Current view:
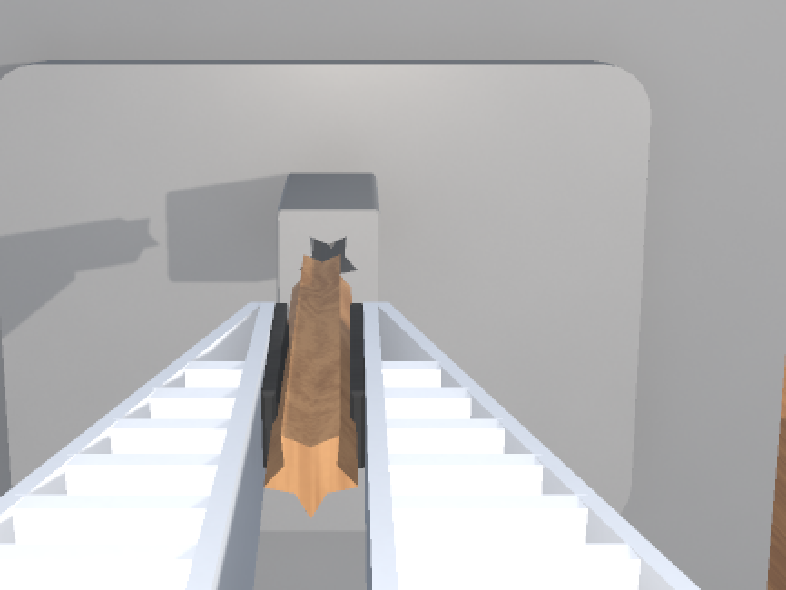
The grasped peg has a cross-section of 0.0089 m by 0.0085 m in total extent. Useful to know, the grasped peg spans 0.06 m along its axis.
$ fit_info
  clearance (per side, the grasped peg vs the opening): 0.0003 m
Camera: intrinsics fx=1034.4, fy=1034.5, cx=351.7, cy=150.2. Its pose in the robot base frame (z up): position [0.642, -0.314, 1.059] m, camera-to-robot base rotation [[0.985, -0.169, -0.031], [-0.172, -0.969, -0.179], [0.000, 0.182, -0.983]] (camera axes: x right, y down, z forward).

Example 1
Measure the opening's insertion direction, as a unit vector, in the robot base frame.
[0.00, 0.00, -1.00]
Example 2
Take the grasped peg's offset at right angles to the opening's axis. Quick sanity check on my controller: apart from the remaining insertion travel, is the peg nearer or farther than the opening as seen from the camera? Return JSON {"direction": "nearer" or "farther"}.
{"direction": "nearer"}
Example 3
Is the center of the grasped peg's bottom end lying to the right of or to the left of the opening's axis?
Left
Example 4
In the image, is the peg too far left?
Yes
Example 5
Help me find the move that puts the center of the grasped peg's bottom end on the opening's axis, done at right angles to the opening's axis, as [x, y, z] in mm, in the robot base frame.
[0.1, -2.3, 0.0]
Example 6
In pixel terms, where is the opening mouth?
[328, 261]
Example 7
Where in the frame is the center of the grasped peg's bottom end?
[322, 278]
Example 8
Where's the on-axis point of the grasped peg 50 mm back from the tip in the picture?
[313, 423]
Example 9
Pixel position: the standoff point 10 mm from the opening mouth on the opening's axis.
[326, 279]
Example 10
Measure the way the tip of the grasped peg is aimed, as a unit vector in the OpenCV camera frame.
[-0.01, -0.18, 0.98]
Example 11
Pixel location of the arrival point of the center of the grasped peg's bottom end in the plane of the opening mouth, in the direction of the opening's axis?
[324, 248]
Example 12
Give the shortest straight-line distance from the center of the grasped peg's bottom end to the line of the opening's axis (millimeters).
2 mm
